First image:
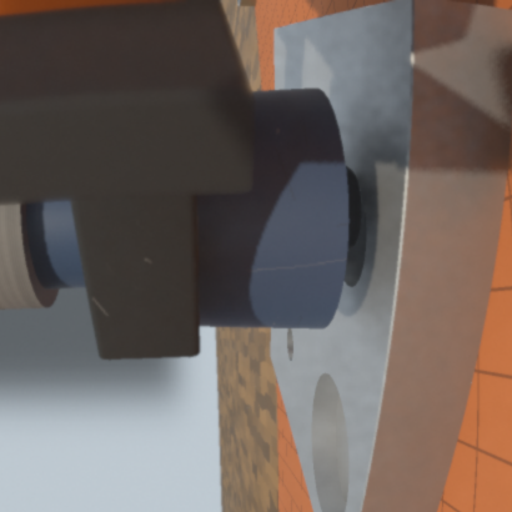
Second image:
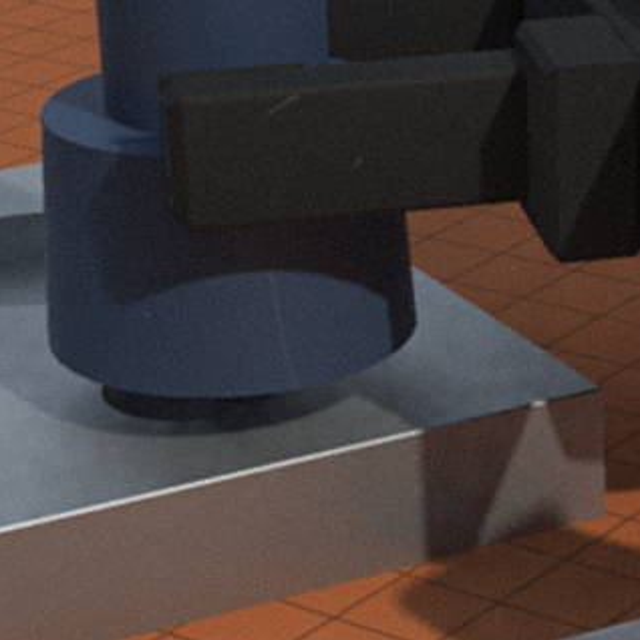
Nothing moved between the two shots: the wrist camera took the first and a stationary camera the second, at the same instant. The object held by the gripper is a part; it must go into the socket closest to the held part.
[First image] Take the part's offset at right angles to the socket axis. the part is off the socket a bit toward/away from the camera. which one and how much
toward, 3 mm
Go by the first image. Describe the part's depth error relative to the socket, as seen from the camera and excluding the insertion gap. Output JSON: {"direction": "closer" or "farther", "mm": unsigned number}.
{"direction": "closer", "mm": 3}
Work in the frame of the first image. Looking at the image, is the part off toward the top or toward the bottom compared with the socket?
It's off toward the top of the image.
